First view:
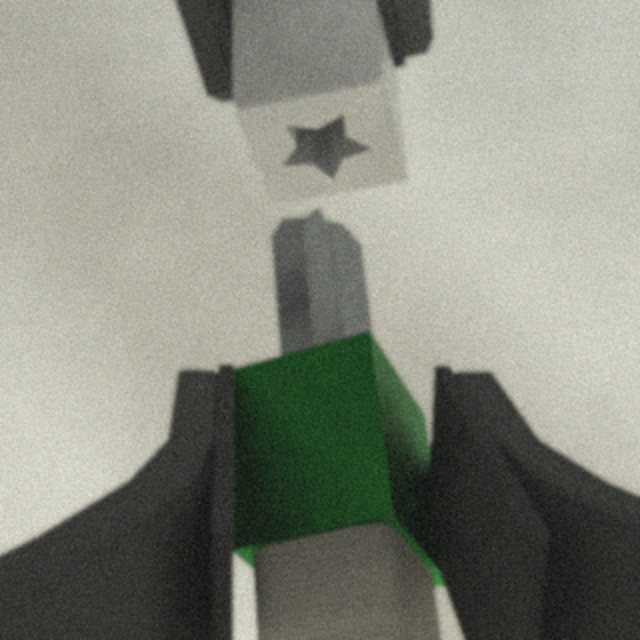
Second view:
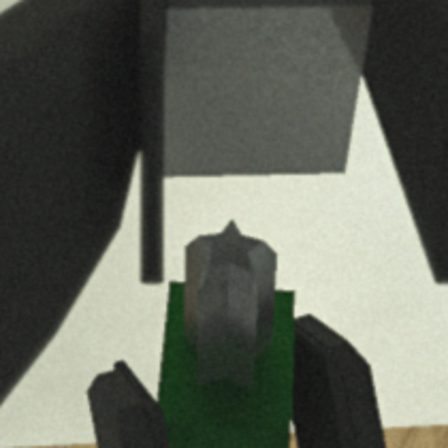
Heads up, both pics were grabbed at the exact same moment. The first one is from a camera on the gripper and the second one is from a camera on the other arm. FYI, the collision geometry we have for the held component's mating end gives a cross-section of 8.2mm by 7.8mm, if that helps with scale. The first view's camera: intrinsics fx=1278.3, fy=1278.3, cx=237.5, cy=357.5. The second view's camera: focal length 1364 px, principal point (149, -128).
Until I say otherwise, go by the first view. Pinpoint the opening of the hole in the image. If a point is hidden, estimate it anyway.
(323, 147)

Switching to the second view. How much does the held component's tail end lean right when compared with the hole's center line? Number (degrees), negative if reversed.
2

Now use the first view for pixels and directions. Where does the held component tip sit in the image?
(310, 227)

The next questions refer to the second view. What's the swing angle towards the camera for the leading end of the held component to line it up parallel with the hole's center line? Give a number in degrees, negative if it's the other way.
-3

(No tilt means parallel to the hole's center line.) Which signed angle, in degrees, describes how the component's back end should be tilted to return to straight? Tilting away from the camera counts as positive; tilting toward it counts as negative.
-3°

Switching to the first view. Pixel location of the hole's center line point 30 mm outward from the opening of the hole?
(336, 407)

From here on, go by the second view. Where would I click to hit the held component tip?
(230, 246)

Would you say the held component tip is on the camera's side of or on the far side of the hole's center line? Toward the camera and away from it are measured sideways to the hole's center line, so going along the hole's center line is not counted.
camera's side

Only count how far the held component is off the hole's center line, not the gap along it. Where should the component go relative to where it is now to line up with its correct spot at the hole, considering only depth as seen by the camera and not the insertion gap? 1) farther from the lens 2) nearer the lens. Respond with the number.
1

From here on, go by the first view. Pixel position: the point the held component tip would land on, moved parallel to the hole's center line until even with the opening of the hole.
(306, 121)

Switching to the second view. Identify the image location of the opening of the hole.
(244, 107)

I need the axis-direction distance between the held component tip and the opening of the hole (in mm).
13.2

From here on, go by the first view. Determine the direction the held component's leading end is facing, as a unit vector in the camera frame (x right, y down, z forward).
[-0.05, -0.84, 0.54]

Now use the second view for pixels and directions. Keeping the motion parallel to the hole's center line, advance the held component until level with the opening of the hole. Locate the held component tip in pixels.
(239, 144)

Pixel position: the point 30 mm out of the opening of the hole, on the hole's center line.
(225, 319)

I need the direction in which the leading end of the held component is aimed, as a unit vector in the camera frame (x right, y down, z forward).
[-0.02, -0.76, -0.65]

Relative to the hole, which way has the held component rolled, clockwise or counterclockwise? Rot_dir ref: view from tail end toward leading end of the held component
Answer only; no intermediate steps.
counterclockwise

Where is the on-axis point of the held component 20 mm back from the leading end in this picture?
(227, 367)

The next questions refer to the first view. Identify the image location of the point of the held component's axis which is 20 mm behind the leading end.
(329, 420)
